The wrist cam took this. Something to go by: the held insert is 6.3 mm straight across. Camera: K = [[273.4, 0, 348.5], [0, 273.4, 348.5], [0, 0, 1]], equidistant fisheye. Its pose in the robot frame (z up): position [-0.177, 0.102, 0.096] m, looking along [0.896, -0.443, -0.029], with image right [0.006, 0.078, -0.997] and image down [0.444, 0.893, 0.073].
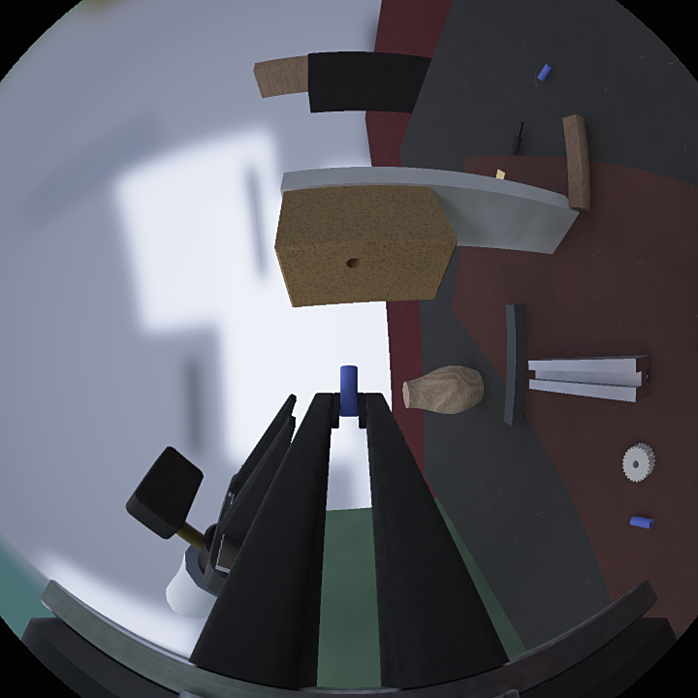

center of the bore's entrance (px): (353, 263)
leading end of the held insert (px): (348, 367)
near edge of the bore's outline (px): (353, 258)
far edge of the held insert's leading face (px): (349, 369)
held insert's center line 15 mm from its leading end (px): (348, 408)
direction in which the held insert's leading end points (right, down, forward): [0.00, -0.95, 0.31]
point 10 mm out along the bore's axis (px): (355, 279)
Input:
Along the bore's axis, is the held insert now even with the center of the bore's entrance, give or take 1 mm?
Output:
no
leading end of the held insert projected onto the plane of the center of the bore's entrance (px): (340, 263)
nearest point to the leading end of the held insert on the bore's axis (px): (365, 366)
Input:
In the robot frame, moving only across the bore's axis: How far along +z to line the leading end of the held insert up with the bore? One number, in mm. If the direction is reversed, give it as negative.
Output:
-6.2
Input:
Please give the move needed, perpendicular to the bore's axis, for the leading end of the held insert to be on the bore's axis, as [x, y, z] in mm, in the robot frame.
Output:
[0.2, 0.0, -6.2]
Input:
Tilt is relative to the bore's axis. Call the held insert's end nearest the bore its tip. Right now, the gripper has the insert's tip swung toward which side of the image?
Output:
Right
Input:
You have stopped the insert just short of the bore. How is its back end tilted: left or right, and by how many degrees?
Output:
Left, 5.0°
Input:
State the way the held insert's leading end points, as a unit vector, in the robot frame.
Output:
[-0.15, -0.99, -0.08]
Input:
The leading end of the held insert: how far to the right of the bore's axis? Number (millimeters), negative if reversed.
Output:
-6.1
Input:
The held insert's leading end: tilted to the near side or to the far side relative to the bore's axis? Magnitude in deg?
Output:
near side, 8.2 deg
